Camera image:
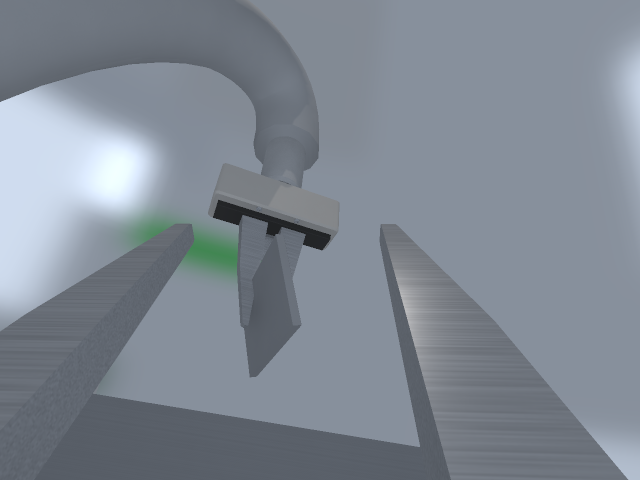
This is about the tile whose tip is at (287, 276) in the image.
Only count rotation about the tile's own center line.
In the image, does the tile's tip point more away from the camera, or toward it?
toward

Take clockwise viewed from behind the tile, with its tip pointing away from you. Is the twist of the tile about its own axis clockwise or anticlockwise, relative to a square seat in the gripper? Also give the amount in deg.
17 deg clockwise
